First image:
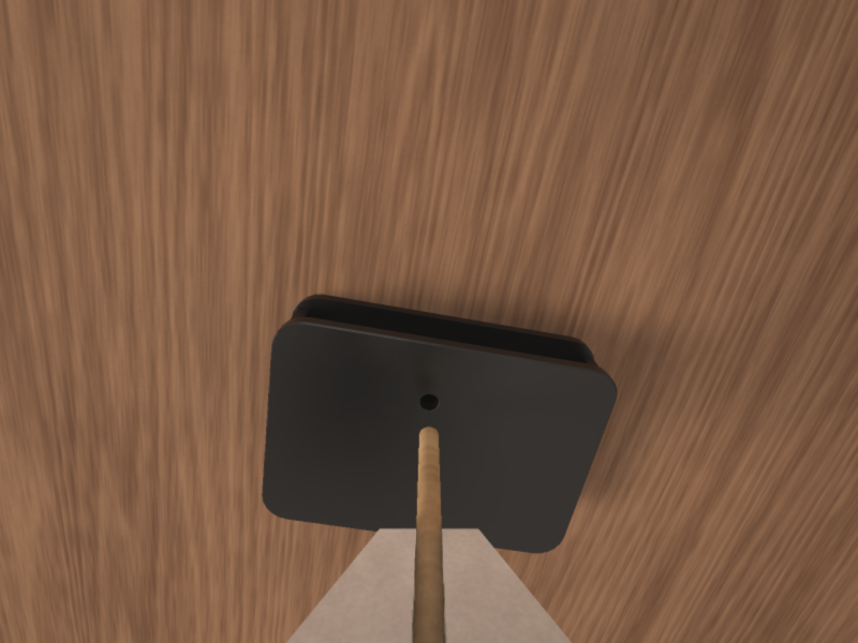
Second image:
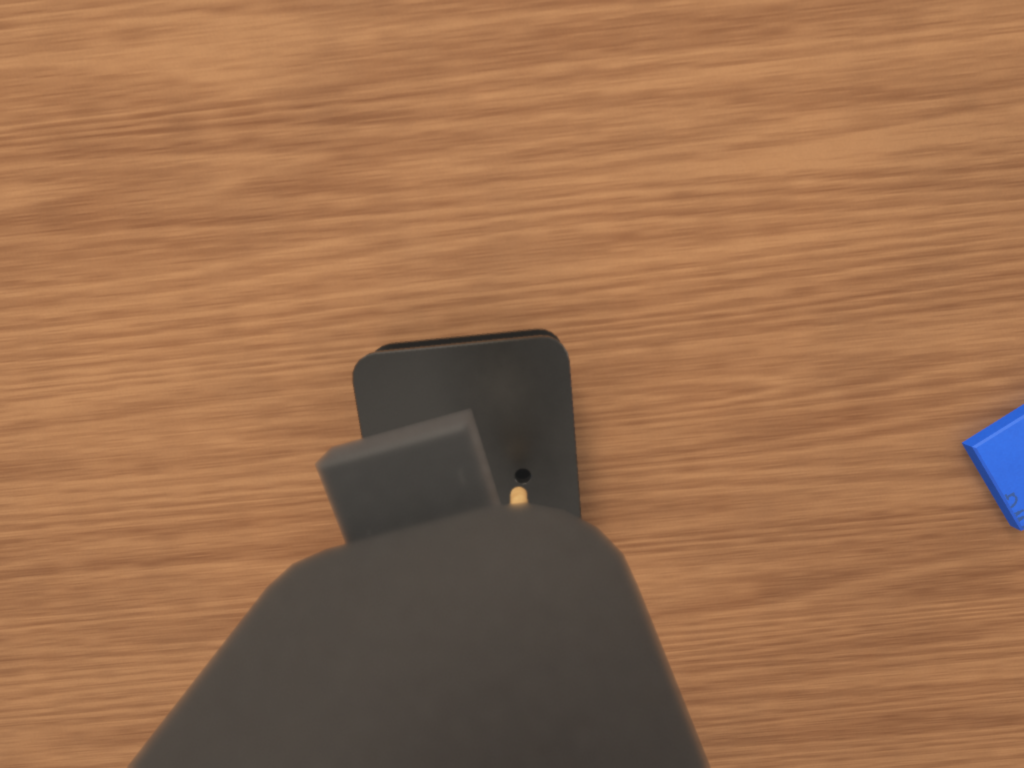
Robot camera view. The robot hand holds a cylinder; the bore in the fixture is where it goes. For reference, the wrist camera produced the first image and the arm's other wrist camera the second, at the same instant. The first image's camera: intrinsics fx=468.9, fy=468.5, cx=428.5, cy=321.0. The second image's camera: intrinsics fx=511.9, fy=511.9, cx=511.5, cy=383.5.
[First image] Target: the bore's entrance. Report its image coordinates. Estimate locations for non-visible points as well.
(429, 402)

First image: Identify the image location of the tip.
(429, 434)

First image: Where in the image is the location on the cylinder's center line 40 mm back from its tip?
(429, 589)

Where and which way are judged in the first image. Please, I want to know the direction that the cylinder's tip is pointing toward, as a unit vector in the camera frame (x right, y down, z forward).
[0.00, -0.37, 0.93]

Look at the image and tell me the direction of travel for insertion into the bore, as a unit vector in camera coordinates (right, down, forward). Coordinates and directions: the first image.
[0.00, -0.37, 0.93]

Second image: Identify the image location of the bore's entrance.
(522, 476)

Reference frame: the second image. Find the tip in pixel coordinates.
(518, 493)

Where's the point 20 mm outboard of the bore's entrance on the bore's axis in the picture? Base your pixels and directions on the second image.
(524, 507)

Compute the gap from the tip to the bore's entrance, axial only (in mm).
11.5 mm

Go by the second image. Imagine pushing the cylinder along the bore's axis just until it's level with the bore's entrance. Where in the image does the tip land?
(518, 477)

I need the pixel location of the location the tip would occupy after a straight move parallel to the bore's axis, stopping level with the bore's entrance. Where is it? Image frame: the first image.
(429, 407)

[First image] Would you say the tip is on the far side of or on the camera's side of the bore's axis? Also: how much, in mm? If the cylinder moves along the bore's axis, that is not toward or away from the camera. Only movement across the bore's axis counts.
far side, 1.4 mm

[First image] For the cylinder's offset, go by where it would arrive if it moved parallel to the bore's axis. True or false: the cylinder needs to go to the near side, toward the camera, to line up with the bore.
True

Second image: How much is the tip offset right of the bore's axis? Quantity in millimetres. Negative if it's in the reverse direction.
-1.3
